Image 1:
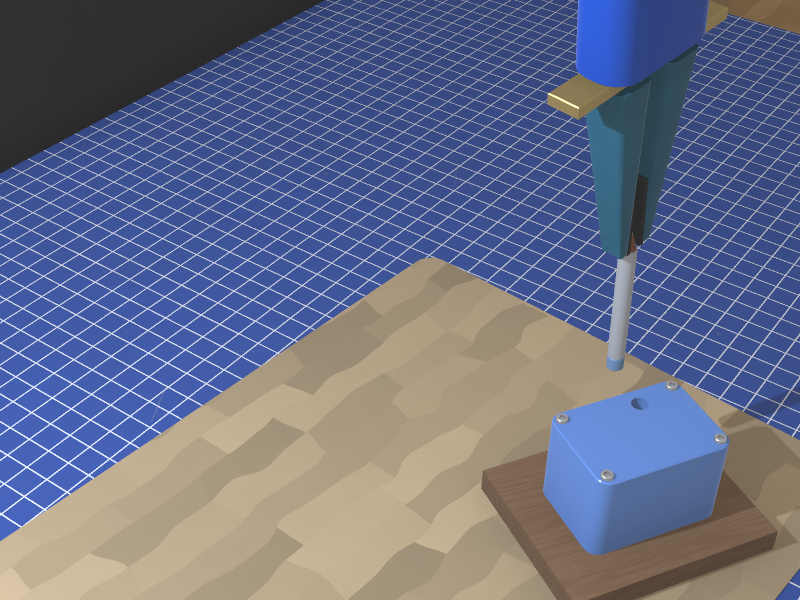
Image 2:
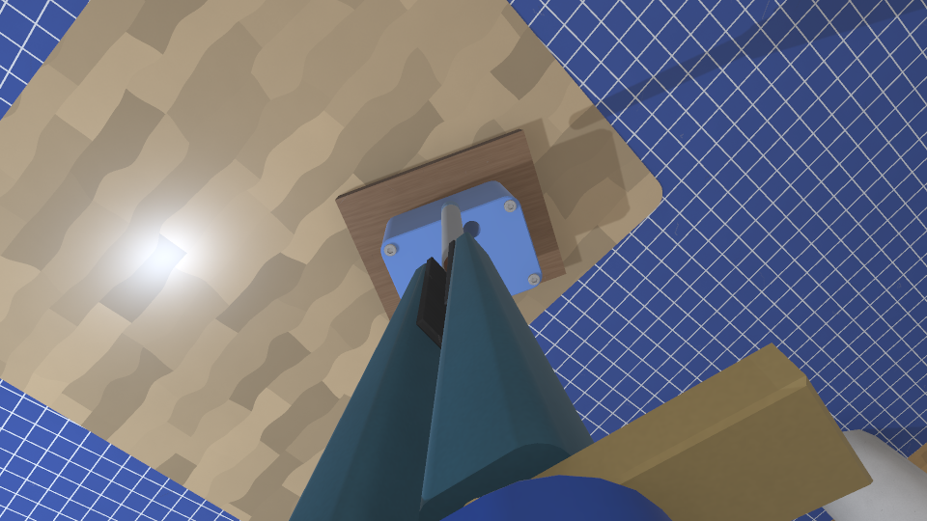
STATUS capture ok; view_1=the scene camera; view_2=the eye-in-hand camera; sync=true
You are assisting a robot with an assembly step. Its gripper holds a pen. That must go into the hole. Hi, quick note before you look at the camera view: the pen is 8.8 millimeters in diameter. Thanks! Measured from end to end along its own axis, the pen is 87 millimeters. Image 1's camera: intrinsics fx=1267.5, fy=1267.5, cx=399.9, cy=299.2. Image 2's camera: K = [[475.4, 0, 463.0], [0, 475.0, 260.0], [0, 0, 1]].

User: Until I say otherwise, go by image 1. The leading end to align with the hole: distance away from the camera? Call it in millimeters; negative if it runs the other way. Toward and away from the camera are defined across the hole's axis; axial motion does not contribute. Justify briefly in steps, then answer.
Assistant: Image 1: leading end at (614, 366), hole at (639, 403)
Image 2: leading end at (450, 209), hole at (471, 229)
Let g be the gap along the axis, d the offset away from image 1's camera, and s the offset to the right in image 1
s ≈ -15.6 mm
In image 1 it looks 16.1 mm out along the axis: 0.76 g + 0.65 d + 0.01 s = 16.1
In image 2 it looks -12.8 mm out along the axis: 0.28 g - 0.71 d + 0.64 s = -12.8
Solving: g = 13.5 mm, d = 9.3 mm
=> -9.3
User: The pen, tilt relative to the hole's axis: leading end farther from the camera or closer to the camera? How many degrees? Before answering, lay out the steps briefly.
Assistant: If it were straight, the pen would be seen about 51° from end-on
It's seen about 48° from end-on
Its rear end leans 51 - 48 = 3° closer to the camera, so its leading end points farther from the camera
=> 3 degrees farther
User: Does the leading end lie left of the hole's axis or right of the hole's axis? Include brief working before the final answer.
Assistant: Leading end at (614, 366), hole at (639, 403)
Gap along the axis ≈ 13.6 mm
Pushed straight in, it lands at (611, 386)
Its miss has a component of 31.0 px left
Scale that way ≈ 1.98 px/mm
Offset = 31.0 / 1.98 = 15.7 mm
=> Left
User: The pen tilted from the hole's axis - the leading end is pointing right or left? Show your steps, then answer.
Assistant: Leading end at (614, 366)
50 mm back along its center line: (623, 290)
If it were straight, that would be at (627, 288)
The difference has a component of 3.8 px left
At about 2.09 px/mm, that's 3.8 / 2.09 = 1.8 mm
Its rear end leans asin(1.8 / 50) = 2° that way, so its leading end points right
=> Right
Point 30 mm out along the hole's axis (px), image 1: (648, 358)
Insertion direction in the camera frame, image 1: [-0.02, 0.79, 0.61]
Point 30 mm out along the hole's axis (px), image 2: (479, 246)
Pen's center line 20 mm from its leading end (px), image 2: (451, 220)
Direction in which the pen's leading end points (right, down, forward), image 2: [-0.05, -0.34, 0.94]
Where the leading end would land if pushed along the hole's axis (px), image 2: (448, 203)
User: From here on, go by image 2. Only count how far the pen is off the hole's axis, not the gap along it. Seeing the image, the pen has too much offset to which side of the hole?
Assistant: The left
